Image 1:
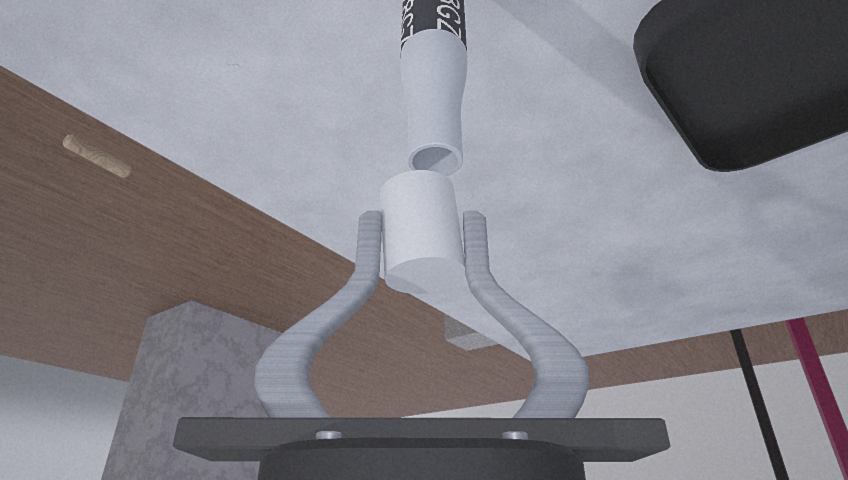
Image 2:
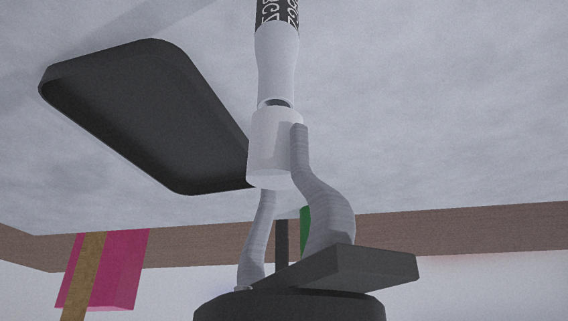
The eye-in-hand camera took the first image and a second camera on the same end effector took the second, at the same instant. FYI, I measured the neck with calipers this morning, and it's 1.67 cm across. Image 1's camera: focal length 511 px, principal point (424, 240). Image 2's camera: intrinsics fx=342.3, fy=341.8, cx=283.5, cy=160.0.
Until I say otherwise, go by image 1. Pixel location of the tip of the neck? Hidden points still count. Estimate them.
(435, 161)
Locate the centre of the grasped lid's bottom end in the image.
(417, 192)
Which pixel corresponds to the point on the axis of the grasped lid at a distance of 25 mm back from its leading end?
(424, 268)
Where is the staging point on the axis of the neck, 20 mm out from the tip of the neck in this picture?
(435, 218)
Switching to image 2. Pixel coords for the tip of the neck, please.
(275, 108)
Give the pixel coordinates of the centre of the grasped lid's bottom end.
(277, 119)
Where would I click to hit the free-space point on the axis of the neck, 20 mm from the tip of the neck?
(274, 146)
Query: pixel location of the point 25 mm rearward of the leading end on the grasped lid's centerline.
(274, 174)
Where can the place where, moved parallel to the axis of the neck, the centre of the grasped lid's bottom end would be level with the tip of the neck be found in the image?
(277, 101)
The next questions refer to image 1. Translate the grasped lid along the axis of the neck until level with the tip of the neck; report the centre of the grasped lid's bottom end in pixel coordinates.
(417, 164)
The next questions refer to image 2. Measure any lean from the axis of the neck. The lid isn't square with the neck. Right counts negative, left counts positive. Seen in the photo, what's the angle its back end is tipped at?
2°
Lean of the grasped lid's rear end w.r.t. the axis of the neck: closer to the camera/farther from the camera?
farther
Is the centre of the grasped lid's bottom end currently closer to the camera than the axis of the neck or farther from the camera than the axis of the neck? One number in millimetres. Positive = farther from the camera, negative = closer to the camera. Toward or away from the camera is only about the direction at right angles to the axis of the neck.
-5.5
